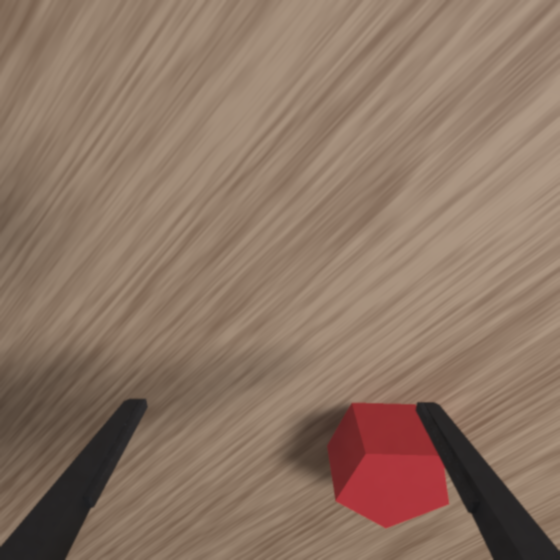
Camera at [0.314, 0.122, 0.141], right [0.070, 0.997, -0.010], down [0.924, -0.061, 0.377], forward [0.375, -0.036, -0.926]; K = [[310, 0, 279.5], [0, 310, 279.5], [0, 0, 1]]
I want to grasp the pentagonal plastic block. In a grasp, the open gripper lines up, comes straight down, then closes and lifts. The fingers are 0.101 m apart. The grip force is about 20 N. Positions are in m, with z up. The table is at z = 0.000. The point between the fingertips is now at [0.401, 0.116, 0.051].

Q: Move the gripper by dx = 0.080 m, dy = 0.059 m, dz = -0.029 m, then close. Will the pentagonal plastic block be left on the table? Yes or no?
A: No

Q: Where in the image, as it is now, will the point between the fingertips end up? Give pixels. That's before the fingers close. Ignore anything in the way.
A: [397, 471]
